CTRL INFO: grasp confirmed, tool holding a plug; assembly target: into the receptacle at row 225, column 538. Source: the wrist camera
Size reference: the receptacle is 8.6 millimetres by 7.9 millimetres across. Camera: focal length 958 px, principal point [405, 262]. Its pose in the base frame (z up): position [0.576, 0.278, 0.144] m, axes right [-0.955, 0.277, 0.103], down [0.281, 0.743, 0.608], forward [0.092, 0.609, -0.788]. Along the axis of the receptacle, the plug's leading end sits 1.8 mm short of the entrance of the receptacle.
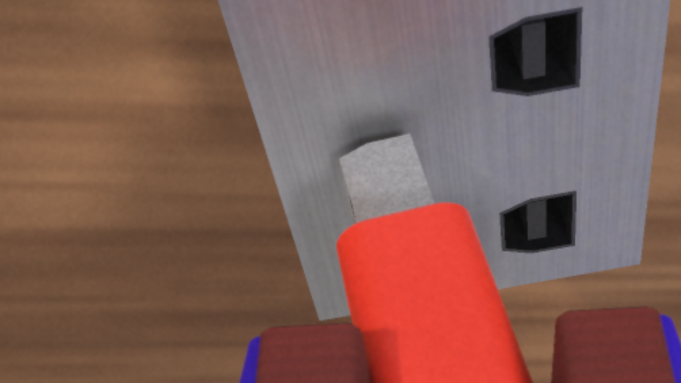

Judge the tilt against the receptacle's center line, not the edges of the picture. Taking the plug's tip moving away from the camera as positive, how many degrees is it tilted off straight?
-3.9°
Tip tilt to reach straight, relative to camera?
3.9° away from the camera.
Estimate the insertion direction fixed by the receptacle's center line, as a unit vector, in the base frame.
[-0.03, -0.21, -0.98]
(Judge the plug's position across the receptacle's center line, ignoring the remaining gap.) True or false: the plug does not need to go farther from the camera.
False
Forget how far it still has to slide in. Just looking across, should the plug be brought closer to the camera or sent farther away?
farther away
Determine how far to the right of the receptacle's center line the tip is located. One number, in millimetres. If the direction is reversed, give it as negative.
-15
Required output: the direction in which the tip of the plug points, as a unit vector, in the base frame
[0.07, -0.28, -0.96]
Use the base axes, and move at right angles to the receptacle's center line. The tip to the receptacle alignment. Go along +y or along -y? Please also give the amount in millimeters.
+y, 17 mm
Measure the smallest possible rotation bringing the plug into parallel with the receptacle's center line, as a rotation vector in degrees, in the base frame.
[4, 5, -1]
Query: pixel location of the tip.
[377, 167]
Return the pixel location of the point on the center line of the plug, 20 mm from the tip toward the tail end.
[427, 326]
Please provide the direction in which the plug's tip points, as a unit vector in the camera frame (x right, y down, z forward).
[-0.24, -0.77, 0.59]
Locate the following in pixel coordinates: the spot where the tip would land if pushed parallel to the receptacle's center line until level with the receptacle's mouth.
[375, 155]
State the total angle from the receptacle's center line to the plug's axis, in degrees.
7.0°
